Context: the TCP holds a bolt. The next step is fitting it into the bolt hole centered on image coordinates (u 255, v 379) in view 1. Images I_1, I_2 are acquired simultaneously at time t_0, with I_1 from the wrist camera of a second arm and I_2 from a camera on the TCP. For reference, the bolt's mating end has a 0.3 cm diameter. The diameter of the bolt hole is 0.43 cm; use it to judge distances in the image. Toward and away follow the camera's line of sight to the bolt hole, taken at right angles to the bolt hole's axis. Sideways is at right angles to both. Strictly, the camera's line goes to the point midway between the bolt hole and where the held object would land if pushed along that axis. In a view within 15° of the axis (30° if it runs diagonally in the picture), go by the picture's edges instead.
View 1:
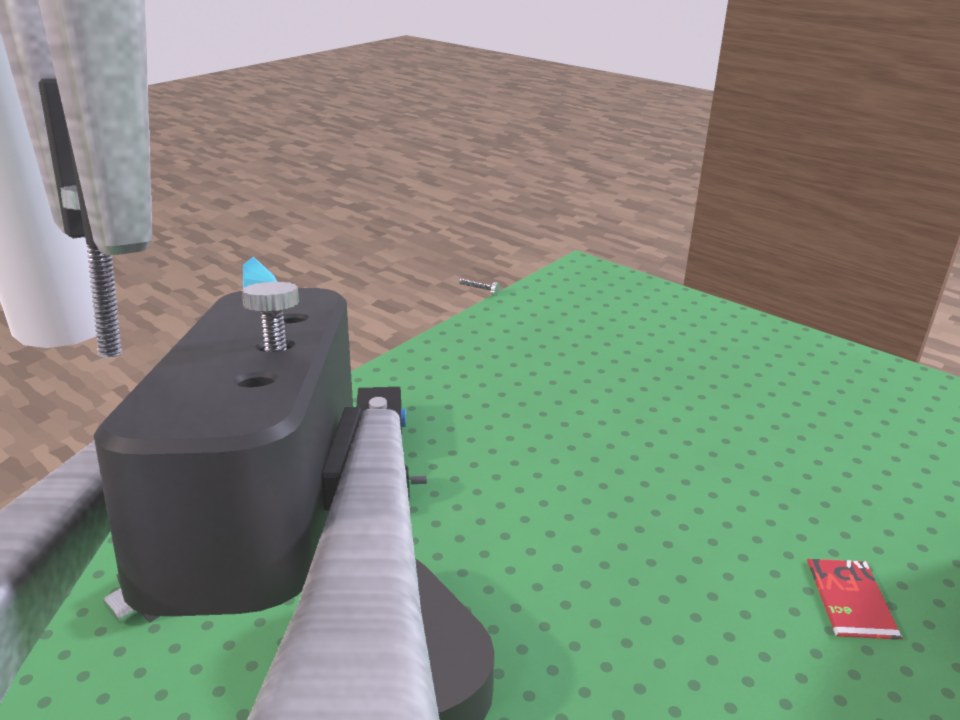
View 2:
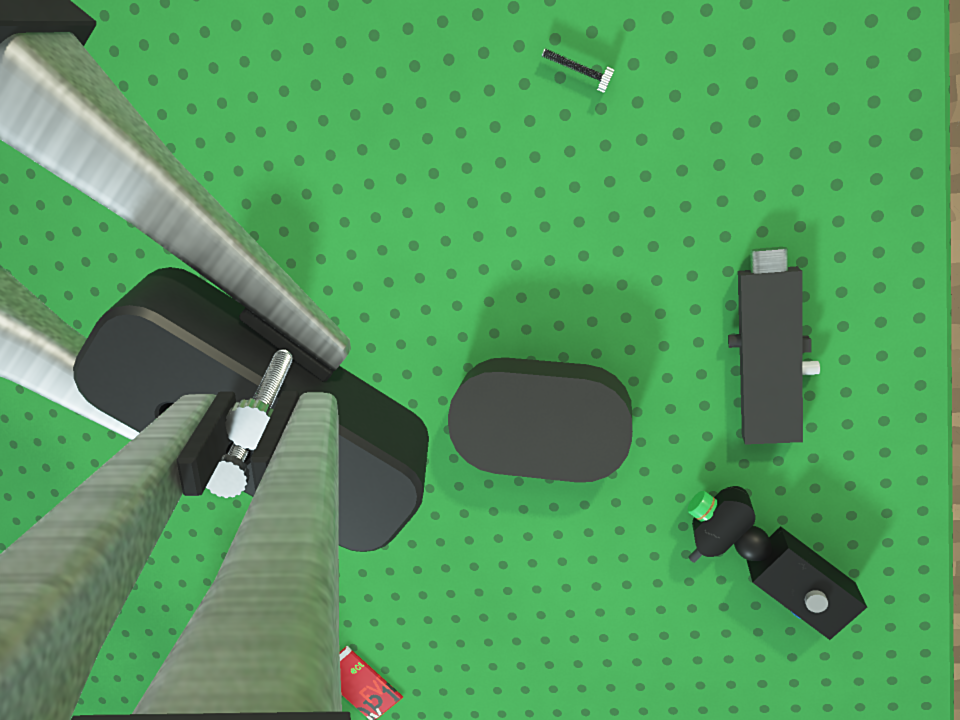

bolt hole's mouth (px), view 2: (170, 415)
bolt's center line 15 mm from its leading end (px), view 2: (261, 404)
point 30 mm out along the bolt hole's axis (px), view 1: (228, 120)
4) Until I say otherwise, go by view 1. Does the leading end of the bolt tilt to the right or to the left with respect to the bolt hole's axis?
left
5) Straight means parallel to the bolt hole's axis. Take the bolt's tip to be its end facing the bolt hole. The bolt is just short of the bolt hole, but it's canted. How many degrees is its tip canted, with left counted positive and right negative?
+3°
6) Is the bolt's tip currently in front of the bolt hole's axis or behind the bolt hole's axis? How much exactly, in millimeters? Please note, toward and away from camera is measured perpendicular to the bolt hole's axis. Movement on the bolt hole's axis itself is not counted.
16 mm behind
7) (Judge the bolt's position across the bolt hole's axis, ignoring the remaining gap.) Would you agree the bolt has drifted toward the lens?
No
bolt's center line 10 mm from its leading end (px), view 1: (102, 279)
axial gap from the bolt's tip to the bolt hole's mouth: 0 mm
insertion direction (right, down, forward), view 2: [-0.01, -0.42, 0.91]
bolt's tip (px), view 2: (283, 357)
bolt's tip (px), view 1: (109, 354)
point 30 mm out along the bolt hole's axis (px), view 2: (95, 521)
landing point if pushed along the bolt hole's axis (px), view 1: (110, 356)
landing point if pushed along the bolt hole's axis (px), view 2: (283, 356)
